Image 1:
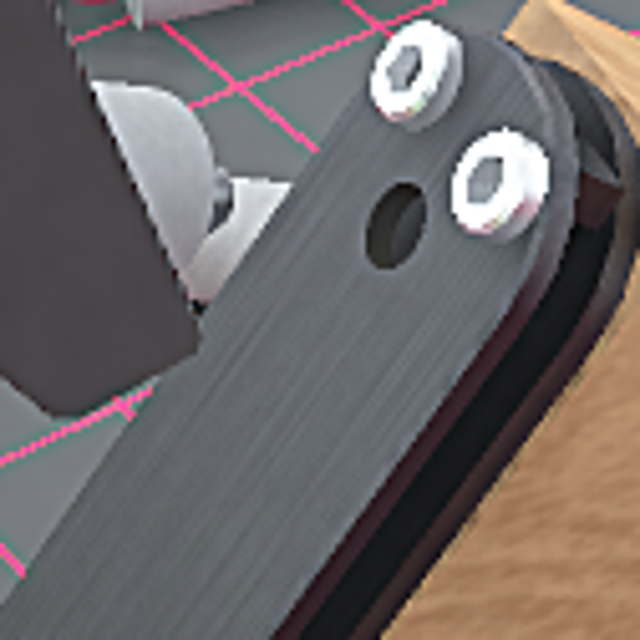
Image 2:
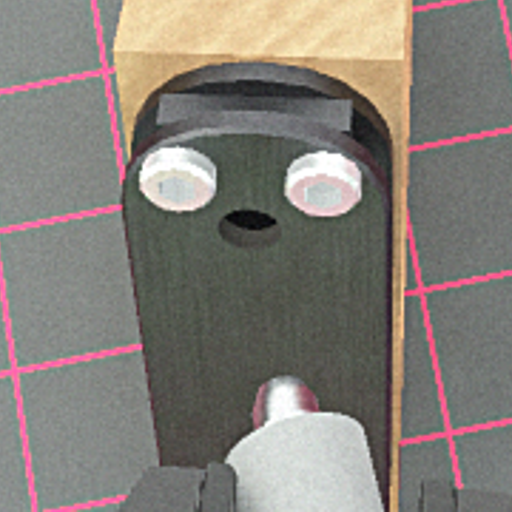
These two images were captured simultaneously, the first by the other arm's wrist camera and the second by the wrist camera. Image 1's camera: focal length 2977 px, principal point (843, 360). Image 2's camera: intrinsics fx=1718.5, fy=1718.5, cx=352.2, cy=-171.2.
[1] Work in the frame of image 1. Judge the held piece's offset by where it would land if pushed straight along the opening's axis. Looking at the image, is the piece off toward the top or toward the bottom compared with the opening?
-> It's off toward the bottom of the image.

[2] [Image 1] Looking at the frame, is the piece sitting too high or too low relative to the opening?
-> Too low

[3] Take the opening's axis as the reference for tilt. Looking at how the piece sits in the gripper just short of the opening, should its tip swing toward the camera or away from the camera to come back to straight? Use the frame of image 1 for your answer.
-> Its tip should swing 14° toward the camera.

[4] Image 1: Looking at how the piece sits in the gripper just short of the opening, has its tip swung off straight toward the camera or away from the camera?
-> Its tip has swung 14° away from the camera.

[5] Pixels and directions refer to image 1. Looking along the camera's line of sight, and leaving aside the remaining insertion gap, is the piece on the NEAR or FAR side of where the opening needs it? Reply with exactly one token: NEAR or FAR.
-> NEAR

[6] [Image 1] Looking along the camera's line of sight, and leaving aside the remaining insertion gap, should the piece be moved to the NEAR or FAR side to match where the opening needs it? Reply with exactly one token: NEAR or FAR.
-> FAR
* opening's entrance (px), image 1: (395, 226)
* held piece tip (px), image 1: (210, 197)
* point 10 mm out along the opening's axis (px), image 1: (261, 173)
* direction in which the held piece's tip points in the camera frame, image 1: [0.52, 0.03, 0.85]
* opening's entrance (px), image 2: (249, 229)
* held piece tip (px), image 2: (280, 388)
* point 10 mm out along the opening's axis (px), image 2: (237, 330)
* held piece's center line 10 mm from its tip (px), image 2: (308, 507)
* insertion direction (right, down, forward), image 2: [0.05, -0.63, 0.78]
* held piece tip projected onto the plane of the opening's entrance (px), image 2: (294, 237)
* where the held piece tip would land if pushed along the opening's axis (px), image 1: (412, 274)

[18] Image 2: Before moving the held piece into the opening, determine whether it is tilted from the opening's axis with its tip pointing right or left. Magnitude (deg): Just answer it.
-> 18 deg left

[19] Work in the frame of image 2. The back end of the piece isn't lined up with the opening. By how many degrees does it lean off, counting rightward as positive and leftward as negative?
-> +18°
